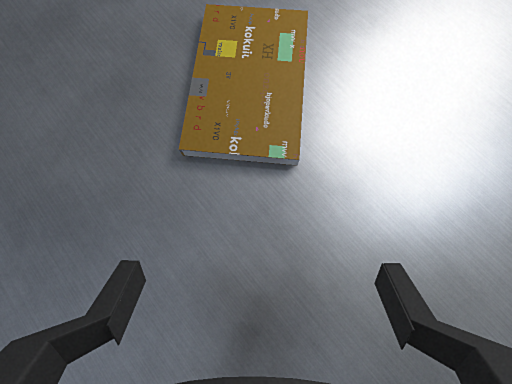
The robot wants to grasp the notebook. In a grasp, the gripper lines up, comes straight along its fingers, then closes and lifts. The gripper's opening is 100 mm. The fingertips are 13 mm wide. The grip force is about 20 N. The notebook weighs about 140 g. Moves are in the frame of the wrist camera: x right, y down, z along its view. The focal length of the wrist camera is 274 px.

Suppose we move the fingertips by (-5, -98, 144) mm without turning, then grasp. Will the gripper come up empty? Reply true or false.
true

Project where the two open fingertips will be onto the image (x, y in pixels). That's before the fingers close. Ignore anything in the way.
(199, 124) and (305, 124)

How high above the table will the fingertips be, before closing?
-27 mm
